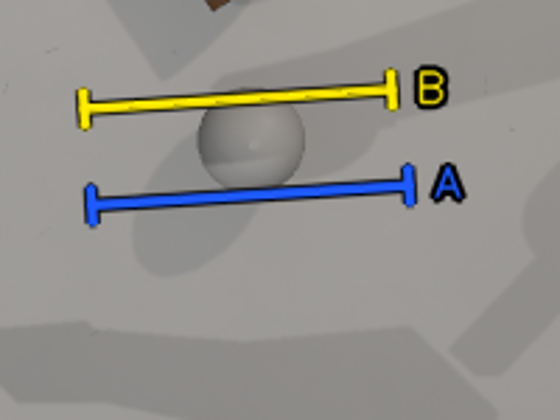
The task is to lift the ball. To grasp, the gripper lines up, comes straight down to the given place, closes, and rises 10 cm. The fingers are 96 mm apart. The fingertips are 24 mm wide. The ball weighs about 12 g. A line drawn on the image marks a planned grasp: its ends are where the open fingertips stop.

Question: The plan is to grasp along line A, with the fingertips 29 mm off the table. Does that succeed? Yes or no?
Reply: No
